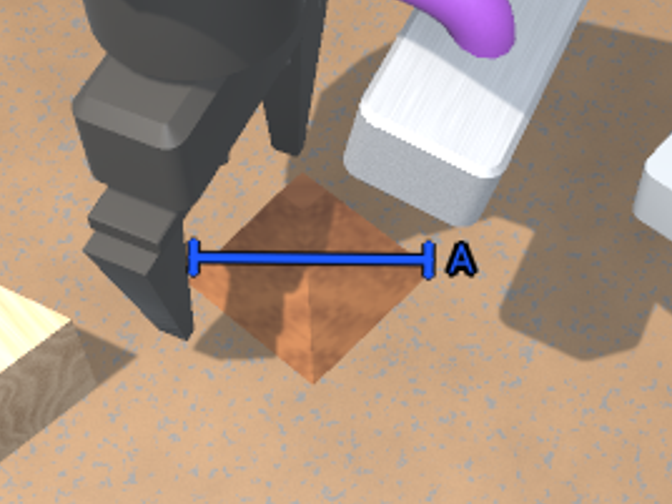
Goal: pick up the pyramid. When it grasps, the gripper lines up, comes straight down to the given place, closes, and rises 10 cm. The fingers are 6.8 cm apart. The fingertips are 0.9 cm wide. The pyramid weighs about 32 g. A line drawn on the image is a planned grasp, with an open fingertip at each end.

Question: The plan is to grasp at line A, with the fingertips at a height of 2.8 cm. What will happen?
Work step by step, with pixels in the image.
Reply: Open fingertips: (193, 257) and (428, 259)
Way in: clear.
The fingers overlap it by 1.5 cm from their tips.
They meet a corner or a slope.
That's too steep for friction to hold.
Answer: It slips out as the fingers close.
